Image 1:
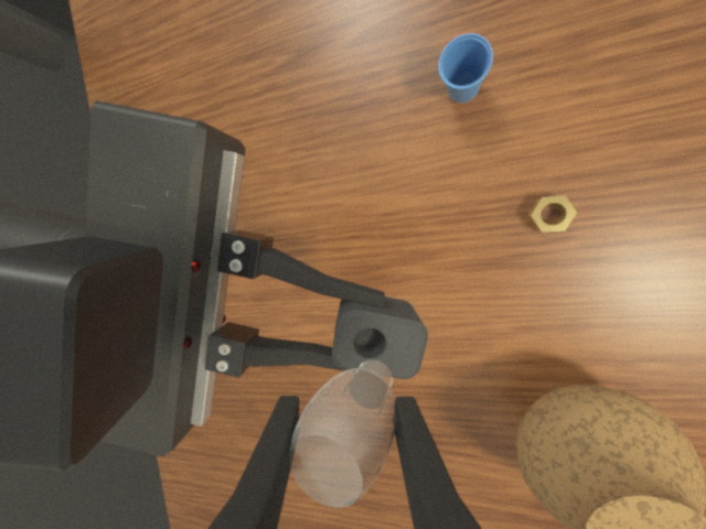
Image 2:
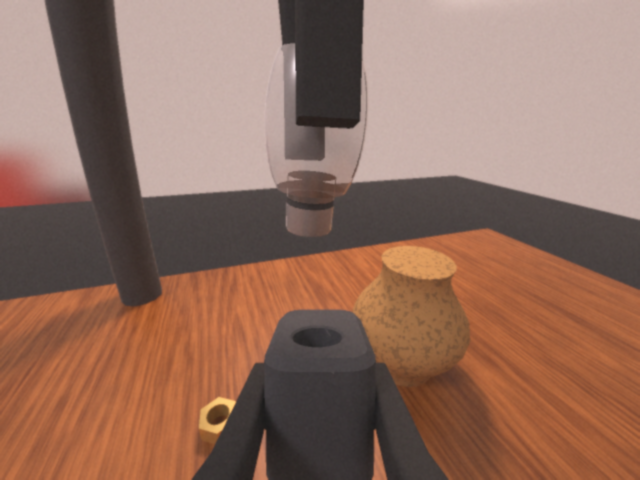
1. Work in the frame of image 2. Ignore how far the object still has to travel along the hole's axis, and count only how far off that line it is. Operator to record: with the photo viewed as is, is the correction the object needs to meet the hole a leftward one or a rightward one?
Rightward
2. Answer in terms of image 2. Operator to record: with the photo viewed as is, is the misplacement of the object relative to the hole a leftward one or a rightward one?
Leftward
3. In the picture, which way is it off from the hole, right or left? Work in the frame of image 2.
left
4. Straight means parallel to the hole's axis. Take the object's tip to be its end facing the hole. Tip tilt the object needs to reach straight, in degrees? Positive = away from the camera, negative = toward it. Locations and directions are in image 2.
-20°
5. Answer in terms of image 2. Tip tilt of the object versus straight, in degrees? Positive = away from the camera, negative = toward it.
+20°
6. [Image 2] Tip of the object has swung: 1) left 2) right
1
